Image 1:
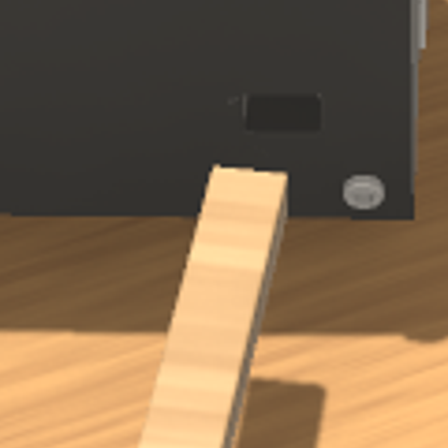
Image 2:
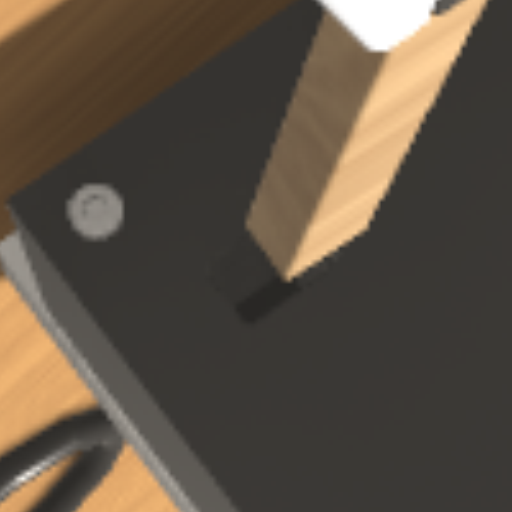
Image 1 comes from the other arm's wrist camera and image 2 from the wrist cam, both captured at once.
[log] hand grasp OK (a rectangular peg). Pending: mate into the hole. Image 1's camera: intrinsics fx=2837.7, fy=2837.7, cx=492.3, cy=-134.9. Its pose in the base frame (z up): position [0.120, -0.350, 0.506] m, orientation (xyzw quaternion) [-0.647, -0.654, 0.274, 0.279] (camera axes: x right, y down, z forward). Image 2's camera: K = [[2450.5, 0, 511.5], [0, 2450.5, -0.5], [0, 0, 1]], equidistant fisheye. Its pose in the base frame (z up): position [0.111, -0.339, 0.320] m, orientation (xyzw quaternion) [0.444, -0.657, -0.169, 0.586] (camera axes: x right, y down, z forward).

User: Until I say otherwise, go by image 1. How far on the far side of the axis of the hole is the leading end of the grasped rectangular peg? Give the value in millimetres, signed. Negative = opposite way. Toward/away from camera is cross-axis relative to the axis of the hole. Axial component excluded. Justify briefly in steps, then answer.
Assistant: Image 1: tip at (250, 187), hole at (282, 115)
Image 2: tip at (305, 226), hole at (266, 267)
Let g be the gap along the axis, d the offset away from image 1's camera, and s the offset to the right in image 1
s ≈ -2.7 mm
In image 1 it looks 7.8 mm out along the axis: 0.76 g + 0.65 d = 7.8
In image 2 it looks 3.0 mm out along the axis: 0.28 g + 0.85 d - 0.45 s = 3.0
Solving: g = 11.8 mm, d = -1.8 mm
=> -1.8
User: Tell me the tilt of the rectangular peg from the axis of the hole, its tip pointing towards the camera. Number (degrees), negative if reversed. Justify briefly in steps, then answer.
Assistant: If it were straight, the rectangular peg would be seen about 51° from end-on
It's seen about 47° from end-on
Its tail end leans 51 - 47 = 4° towards the camera, so its tip points away from the camera
=> -4
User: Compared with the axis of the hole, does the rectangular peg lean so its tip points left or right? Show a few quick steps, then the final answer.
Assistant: Tip at (250, 187)
30 mm back along its center line: (194, 410)
If it were straight, that would be at (230, 427)
The difference has a component of 36.7 px left
At about 10.35 px/mm, that's 36.7 / 10.35 = 3.5 mm
Its tail end leans asin(3.5 / 30) = 7° that way, so its tip points right
=> Right
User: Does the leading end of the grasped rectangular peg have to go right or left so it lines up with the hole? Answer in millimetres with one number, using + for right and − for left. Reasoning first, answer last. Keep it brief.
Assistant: Tip at (250, 187), hole at (282, 115)
Gap along the axis ≈ 11.8 mm
Pushed straight in, it lands at (258, 102)
Its miss has a component of 24.7 px left
Scale that way ≈ 9.28 px/mm
Offset = 24.7 / 9.28 = 2.7 mm
=> 2.7
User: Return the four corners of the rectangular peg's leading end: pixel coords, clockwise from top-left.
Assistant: (212, 164), (288, 172), (288, 210), (214, 202)
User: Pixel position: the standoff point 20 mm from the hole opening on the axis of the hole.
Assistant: (270, 262)
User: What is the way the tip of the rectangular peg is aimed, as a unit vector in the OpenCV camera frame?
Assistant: [0.12, -0.63, 0.77]
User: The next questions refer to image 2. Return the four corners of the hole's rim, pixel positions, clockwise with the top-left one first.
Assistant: (203, 267), (285, 209), (330, 266), (247, 325)
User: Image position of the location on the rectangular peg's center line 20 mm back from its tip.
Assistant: (344, 140)
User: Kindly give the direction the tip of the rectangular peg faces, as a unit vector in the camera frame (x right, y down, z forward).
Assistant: [-0.21, 0.39, 0.90]
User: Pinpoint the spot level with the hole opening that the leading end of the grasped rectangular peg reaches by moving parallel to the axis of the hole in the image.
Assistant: (305, 268)
